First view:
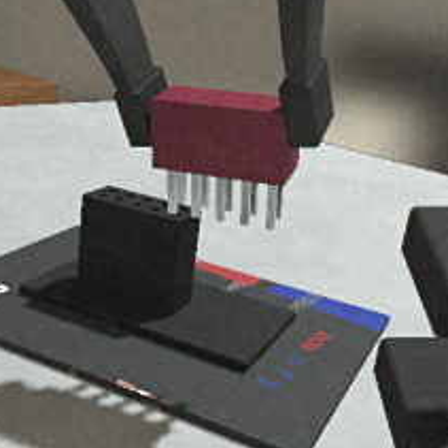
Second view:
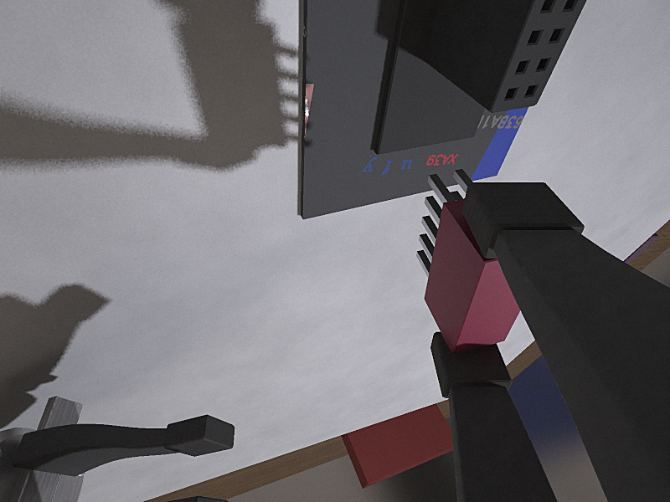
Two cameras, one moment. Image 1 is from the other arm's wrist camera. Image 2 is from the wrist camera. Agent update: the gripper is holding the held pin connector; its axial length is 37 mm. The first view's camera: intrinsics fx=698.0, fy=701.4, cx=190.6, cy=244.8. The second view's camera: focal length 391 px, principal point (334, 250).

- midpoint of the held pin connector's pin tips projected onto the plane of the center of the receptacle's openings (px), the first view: (219, 254)
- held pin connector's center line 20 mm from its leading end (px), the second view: (465, 261)
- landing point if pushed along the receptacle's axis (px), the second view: (415, 191)
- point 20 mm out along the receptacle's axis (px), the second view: (603, 66)
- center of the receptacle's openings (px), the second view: (546, 36)
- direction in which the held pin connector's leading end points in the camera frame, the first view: [0.00, 0.89, 0.46]
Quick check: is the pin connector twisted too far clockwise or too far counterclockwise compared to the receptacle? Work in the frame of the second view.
counterclockwise
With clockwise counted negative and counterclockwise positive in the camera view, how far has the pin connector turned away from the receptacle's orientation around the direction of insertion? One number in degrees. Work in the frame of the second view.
+6.5°
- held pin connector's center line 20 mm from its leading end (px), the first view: (225, 154)
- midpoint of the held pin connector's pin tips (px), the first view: (224, 214)
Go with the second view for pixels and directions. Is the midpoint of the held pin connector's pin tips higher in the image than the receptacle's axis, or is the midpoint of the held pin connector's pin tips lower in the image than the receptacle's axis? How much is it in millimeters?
56 mm lower
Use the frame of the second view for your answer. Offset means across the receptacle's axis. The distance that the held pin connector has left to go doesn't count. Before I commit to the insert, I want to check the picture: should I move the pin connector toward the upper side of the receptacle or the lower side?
Move it toward the upper side in the picture.
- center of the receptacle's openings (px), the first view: (141, 201)
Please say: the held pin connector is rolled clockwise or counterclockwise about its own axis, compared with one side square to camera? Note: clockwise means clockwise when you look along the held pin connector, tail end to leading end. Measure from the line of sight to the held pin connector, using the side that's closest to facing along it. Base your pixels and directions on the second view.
clockwise
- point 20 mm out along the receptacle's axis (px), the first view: (146, 150)
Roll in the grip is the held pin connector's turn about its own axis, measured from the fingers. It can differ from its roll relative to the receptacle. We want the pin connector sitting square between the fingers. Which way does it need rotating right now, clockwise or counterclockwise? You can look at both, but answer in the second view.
It needs rotating clockwise, by 4.9°.
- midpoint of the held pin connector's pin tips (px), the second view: (437, 216)
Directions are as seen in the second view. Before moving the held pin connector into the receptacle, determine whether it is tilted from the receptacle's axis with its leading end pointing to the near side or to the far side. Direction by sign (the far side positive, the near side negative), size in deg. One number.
9.0
